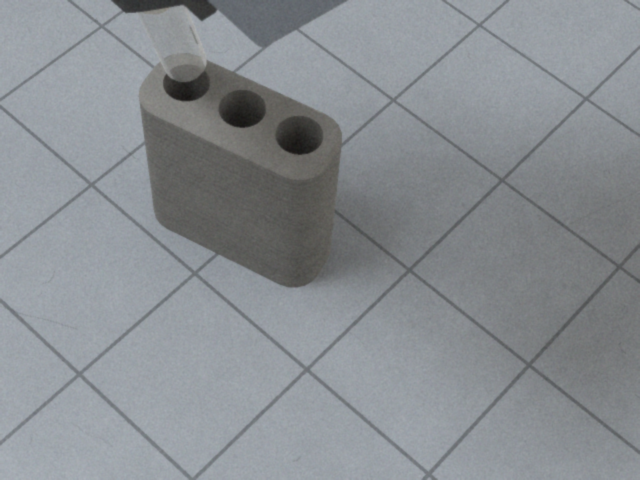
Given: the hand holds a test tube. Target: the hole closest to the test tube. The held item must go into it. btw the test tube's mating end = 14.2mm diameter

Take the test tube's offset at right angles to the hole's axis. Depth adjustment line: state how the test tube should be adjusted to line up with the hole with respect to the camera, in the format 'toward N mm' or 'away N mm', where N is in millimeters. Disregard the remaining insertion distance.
toward 0.7 mm
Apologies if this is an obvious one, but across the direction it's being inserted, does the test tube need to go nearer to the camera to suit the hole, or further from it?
nearer
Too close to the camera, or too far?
Too far.
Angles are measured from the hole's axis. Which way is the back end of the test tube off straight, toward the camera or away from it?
Toward the camera, by 16°.
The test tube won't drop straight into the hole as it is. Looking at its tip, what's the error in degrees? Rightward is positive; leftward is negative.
+8°
